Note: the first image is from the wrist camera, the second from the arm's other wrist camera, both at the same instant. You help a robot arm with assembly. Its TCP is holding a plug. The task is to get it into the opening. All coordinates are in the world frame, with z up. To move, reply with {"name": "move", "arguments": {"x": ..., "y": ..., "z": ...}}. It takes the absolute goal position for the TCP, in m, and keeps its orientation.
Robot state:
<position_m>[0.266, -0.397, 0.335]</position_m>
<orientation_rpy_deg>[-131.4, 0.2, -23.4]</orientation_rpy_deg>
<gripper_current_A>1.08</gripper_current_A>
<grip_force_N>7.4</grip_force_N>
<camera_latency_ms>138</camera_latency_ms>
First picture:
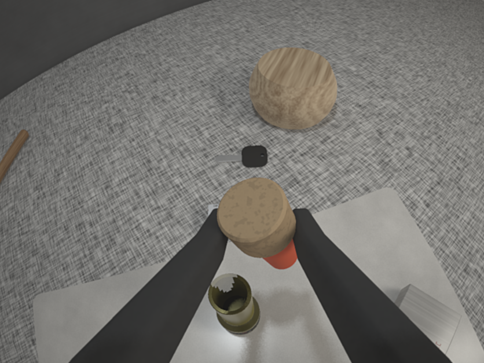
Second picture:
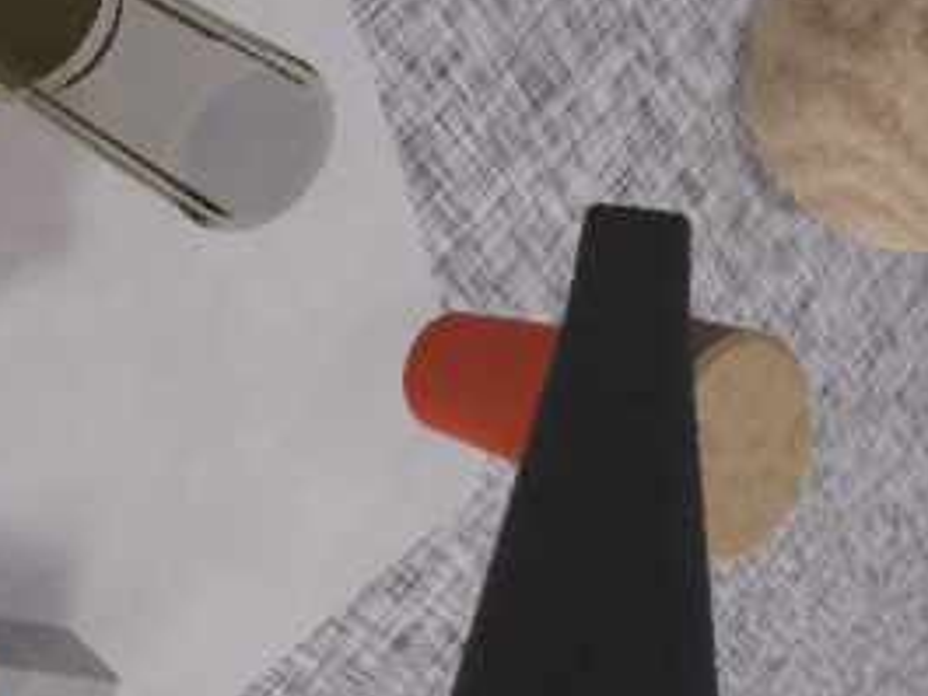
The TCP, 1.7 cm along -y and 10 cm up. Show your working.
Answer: Now at [0.266, -0.397, 0.335]
Move by [0.000, -0.017, 0.100]
x: 0.266 + 0.000 = 0.266
y: -0.397 - 0.017 = -0.414
z: 0.335 + 0.100 = 0.435
=> {"name": "move", "arguments": {"x": 0.266, "y": -0.414, "z": 0.435}}
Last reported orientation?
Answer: [-131.4, 0.2, -23.4]
